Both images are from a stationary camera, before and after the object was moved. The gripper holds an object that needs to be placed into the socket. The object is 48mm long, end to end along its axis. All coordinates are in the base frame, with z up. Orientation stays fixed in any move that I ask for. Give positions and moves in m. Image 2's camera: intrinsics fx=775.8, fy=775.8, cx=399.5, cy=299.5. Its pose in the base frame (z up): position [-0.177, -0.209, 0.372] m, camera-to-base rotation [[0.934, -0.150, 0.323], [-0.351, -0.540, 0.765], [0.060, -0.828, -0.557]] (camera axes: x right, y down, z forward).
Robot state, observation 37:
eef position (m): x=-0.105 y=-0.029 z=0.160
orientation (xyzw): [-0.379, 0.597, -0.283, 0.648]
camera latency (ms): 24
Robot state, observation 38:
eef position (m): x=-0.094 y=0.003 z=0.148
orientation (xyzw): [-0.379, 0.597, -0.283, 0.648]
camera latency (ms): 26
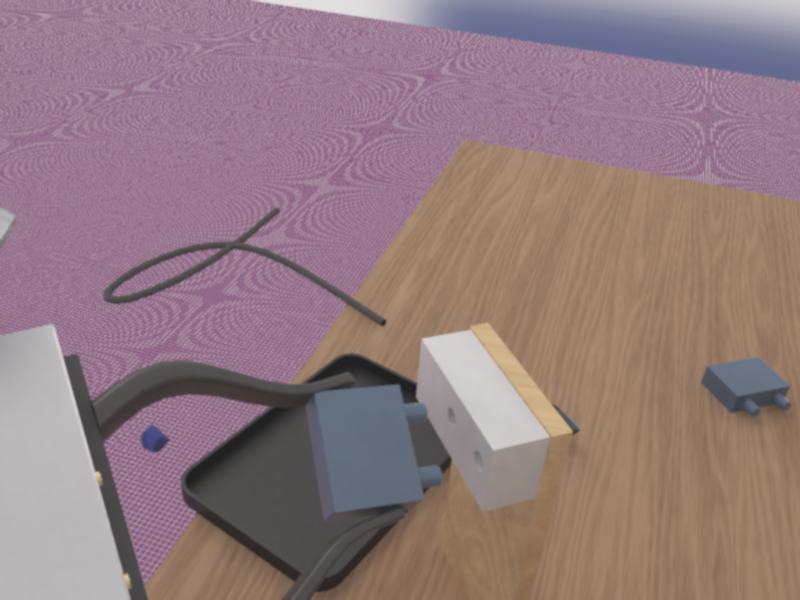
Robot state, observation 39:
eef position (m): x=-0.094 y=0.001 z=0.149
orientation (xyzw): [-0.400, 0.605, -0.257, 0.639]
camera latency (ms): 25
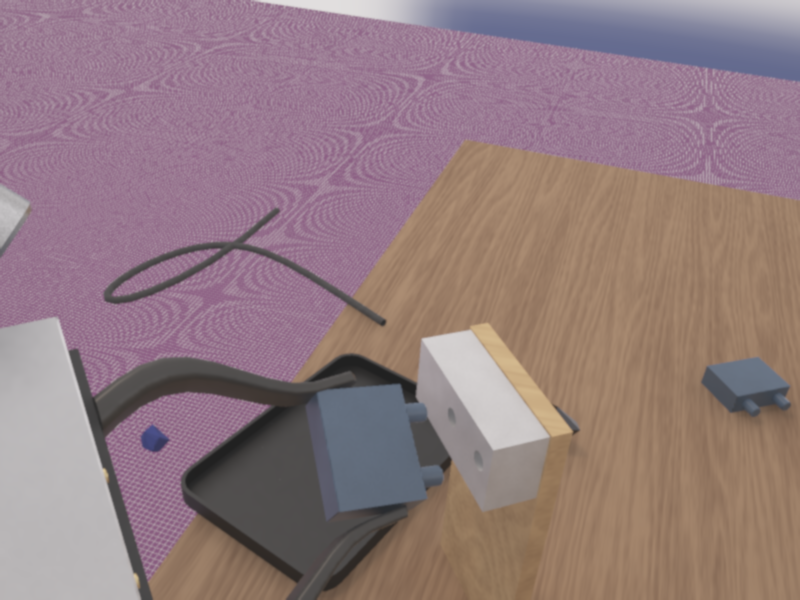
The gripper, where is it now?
x=-0.094 y=0.001 z=0.149
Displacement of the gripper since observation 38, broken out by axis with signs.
x=0.000 y=-0.002 z=0.001
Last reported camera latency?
25 ms
